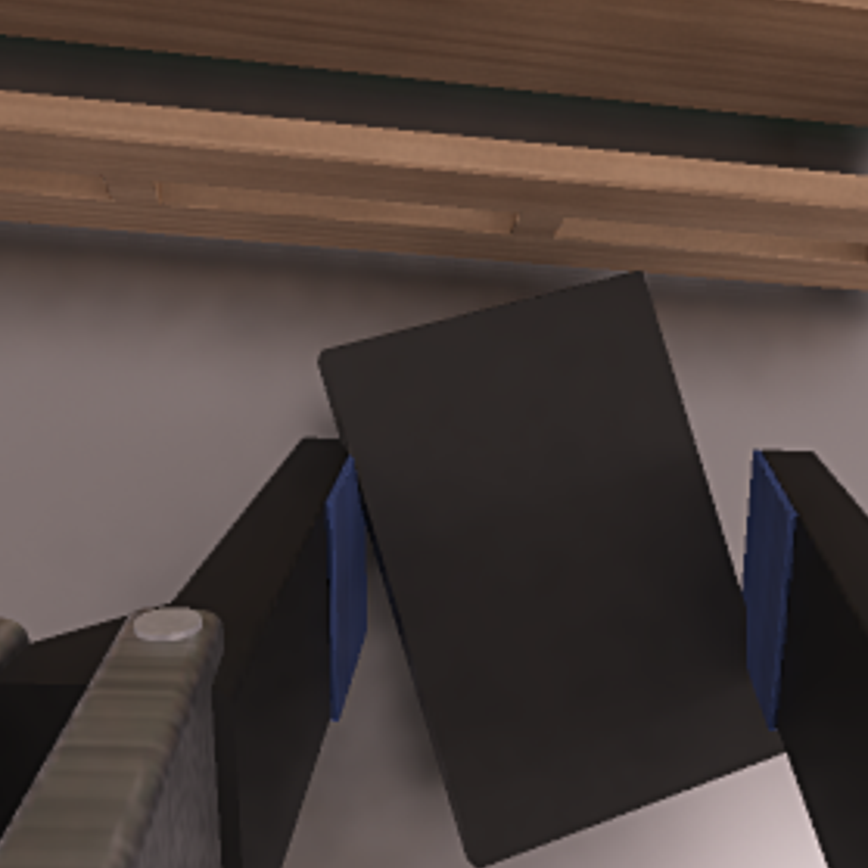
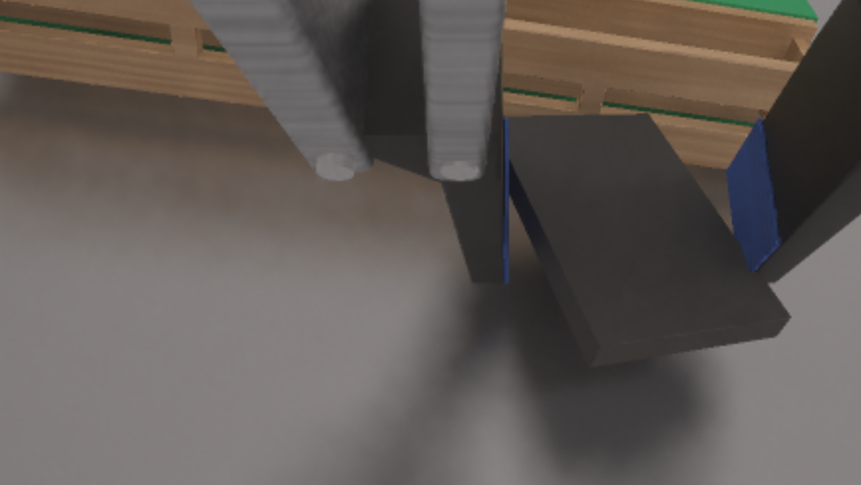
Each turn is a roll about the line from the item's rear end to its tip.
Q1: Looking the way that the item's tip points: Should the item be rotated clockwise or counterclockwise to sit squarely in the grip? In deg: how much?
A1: 13.7° counterclockwise
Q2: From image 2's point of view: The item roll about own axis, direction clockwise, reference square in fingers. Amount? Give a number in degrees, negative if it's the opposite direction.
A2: +13.7
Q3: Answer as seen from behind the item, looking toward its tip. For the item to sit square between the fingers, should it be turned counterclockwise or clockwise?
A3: counterclockwise
